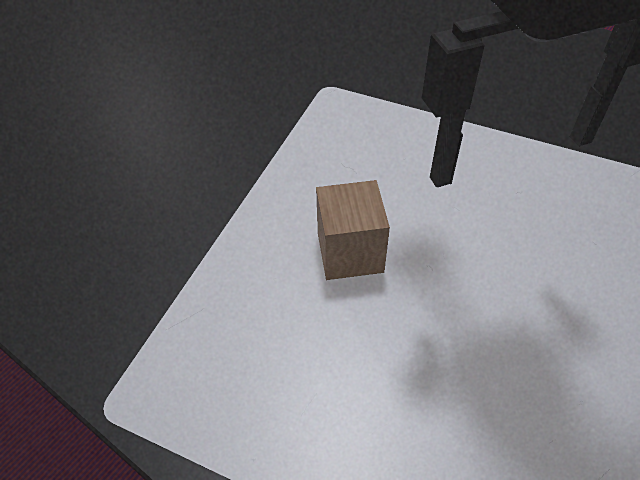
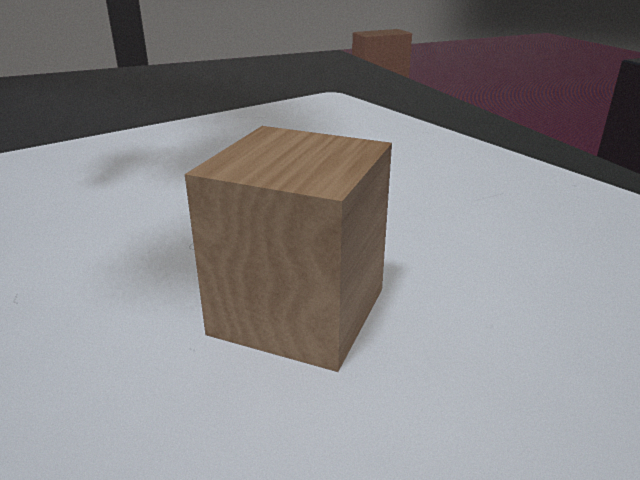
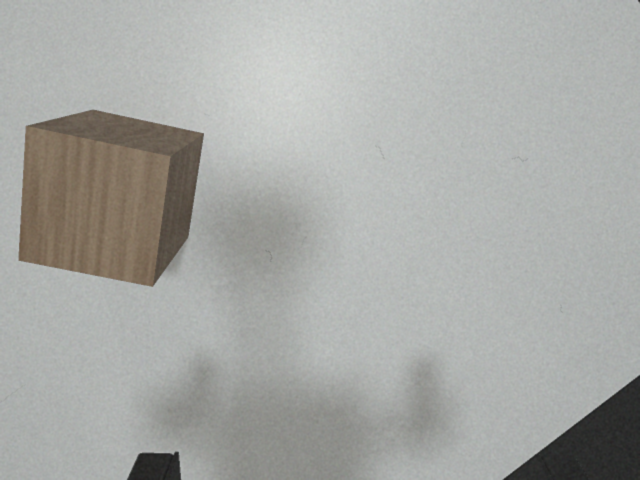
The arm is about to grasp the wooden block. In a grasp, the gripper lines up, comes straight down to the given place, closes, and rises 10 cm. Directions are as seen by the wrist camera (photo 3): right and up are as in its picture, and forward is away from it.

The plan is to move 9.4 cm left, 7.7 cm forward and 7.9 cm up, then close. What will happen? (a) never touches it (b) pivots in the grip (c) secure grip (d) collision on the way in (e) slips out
c
